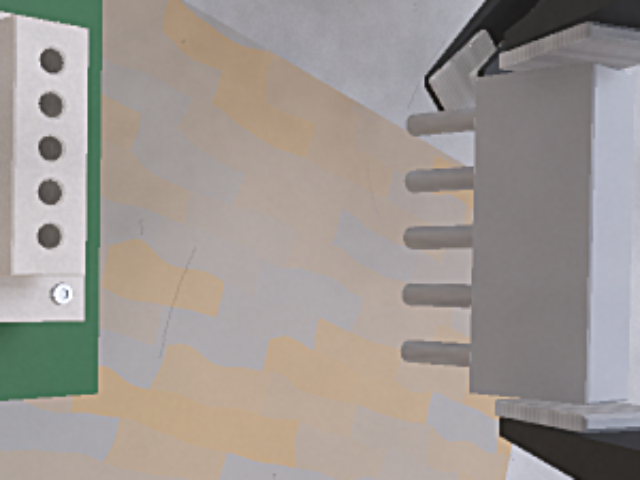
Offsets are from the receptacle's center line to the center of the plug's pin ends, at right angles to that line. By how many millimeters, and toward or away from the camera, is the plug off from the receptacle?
7 mm away from the camera.
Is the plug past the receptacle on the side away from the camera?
Yes
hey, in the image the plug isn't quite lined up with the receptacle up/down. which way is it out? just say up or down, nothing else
down
